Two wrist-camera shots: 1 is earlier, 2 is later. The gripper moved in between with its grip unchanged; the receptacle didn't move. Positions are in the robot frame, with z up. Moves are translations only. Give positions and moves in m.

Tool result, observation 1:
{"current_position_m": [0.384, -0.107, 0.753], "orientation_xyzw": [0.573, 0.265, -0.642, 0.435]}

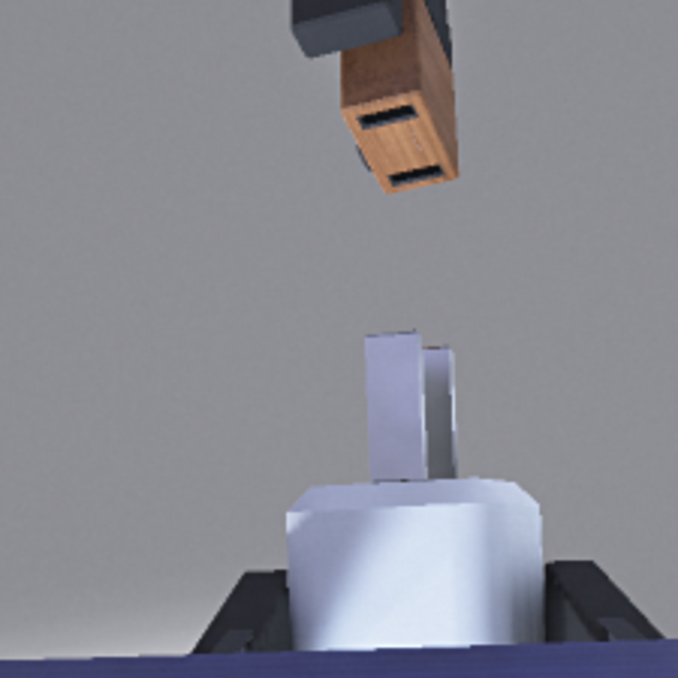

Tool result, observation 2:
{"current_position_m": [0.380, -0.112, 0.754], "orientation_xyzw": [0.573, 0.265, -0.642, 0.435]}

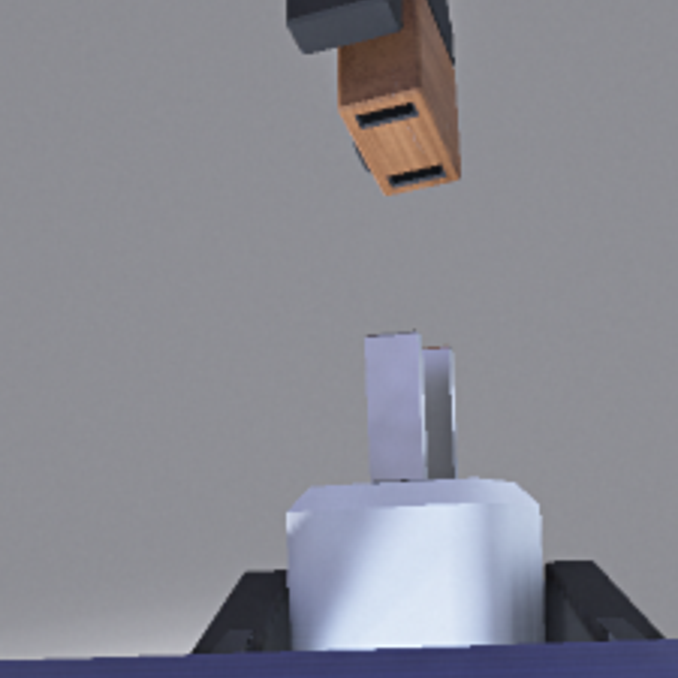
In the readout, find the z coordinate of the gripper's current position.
0.754
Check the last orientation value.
[0.573, 0.265, -0.642, 0.435]
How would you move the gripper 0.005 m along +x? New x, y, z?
[0.385, -0.112, 0.754]
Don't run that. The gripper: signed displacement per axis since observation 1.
[-0.004, -0.005, 0.001]
